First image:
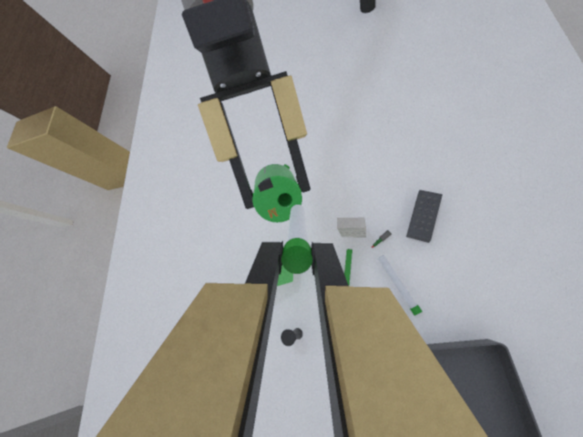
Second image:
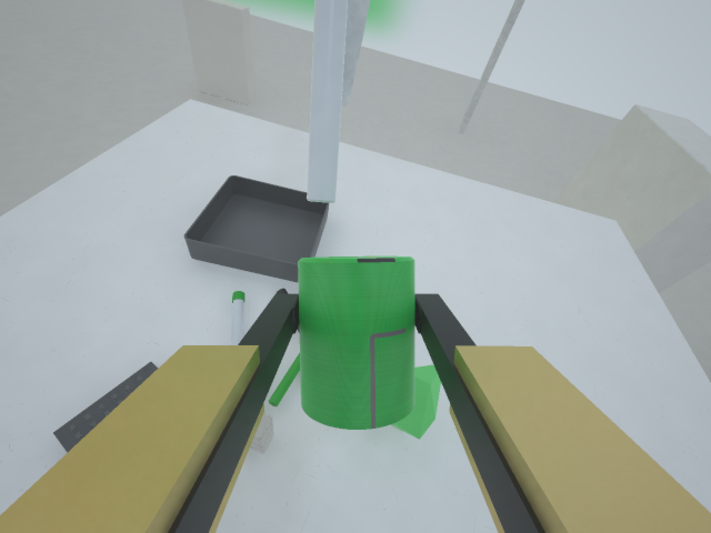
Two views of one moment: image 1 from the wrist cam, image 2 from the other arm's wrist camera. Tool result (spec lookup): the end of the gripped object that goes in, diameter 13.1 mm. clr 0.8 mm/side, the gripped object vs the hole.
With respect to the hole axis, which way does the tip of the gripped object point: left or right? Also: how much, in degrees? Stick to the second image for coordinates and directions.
Left, 4°
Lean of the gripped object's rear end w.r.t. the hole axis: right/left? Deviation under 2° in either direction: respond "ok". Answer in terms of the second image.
Right
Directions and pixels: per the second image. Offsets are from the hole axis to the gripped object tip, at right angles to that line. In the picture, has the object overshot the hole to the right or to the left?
It has overshot to the left.
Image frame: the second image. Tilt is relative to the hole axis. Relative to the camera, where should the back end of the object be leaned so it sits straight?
Away from the camera
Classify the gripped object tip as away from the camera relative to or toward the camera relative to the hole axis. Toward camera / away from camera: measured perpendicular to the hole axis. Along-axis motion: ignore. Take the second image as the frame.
Away
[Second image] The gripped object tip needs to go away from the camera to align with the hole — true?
No
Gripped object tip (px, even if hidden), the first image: (297, 211)
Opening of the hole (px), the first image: (285, 200)
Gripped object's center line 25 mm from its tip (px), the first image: (297, 218)
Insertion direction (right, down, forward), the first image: [-0.10, -0.39, 0.91]
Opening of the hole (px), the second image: (340, 257)
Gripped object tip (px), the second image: (321, 201)
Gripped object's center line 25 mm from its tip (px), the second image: (324, 143)
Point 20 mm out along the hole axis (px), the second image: (339, 211)
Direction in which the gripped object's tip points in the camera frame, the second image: [-0.08, 0.97, 0.23]
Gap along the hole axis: 25.2 mm
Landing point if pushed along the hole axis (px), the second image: (322, 257)
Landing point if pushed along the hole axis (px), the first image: (294, 202)
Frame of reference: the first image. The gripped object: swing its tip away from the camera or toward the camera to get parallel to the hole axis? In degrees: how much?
Toward, 10°
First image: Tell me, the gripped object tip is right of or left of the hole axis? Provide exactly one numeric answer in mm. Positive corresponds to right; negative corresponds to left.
8.7
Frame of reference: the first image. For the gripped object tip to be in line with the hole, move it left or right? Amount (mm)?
Left, 8.7 mm
